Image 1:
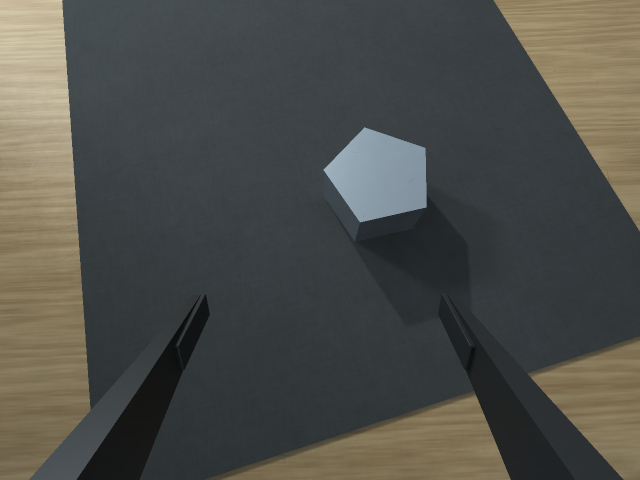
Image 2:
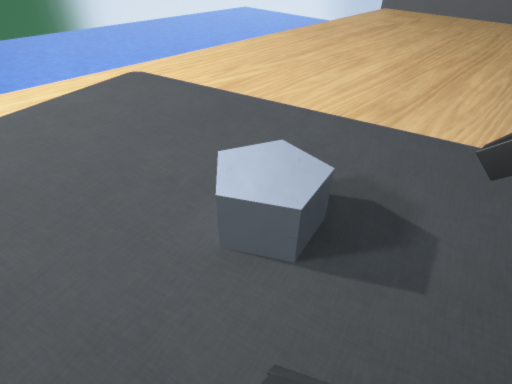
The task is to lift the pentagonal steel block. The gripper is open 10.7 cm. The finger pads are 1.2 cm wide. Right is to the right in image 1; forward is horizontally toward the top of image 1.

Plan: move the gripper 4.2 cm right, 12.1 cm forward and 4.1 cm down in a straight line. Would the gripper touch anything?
No.
